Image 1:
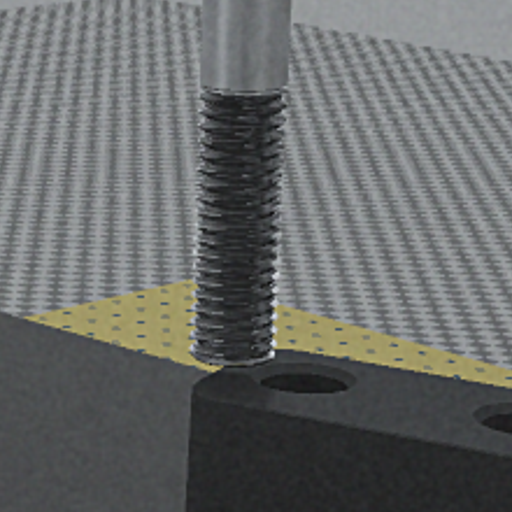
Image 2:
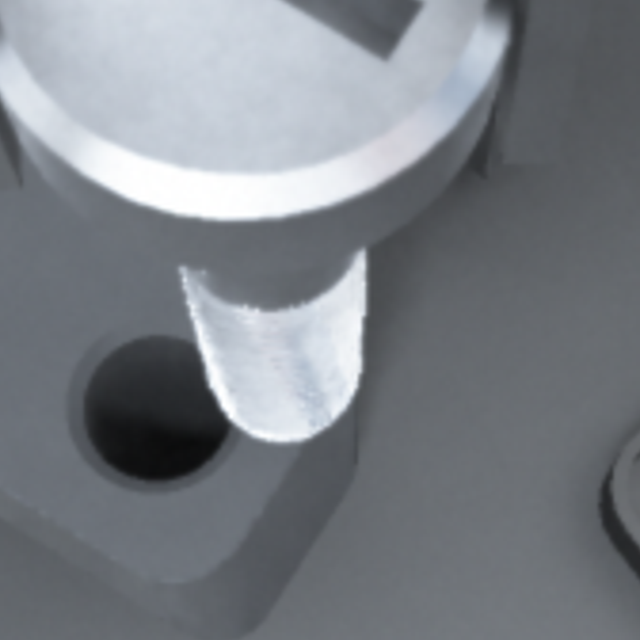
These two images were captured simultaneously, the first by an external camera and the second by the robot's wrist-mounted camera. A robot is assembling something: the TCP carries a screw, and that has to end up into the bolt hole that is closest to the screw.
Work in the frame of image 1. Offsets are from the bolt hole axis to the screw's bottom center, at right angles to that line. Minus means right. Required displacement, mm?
-17 mm
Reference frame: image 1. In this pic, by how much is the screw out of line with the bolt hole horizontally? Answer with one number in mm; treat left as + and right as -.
+17 mm
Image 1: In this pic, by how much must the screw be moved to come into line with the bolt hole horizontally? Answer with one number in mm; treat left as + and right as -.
-17 mm
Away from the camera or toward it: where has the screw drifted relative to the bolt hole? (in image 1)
Toward it
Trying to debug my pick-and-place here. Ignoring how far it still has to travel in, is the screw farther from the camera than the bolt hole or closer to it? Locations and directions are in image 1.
Closer
